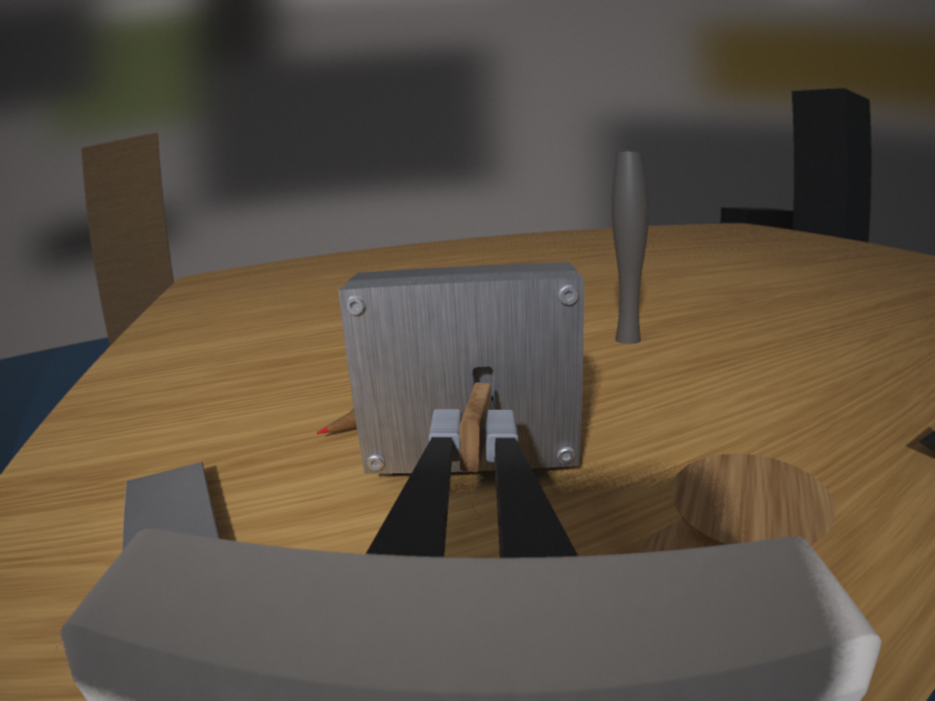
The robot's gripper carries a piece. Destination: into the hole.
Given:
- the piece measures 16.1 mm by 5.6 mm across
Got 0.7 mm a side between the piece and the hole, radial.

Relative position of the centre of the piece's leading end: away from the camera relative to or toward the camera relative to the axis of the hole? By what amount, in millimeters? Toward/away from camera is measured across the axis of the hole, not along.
1 mm away
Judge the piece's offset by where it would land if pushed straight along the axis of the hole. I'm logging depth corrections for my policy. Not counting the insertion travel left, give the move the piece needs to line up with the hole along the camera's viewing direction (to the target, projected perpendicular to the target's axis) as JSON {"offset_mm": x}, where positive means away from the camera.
{"offset_mm": -1}
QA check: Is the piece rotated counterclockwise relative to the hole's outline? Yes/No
No
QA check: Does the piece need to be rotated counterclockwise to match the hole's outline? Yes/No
Yes
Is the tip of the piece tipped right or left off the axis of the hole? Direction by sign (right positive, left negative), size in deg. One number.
8
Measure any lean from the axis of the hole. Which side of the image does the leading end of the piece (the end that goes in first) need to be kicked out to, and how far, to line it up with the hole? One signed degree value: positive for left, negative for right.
8°
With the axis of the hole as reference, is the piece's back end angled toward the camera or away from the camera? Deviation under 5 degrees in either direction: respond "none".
none
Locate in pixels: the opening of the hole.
[483, 390]
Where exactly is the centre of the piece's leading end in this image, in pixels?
[482, 404]
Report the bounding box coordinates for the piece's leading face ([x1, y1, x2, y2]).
[473, 382, 491, 426]
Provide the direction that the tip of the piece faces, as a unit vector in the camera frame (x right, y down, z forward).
[0.15, -0.32, 0.94]
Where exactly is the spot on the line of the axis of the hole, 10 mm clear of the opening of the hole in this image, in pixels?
[484, 401]
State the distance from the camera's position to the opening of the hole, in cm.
18.5 cm
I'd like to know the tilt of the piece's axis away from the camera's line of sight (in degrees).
26
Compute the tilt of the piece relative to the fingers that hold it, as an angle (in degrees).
8
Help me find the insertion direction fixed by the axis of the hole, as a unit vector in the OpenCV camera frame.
[0.02, -0.31, 0.95]
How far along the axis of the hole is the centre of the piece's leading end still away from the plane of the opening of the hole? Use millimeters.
9 mm
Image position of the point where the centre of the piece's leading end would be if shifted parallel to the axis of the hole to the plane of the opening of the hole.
[482, 393]
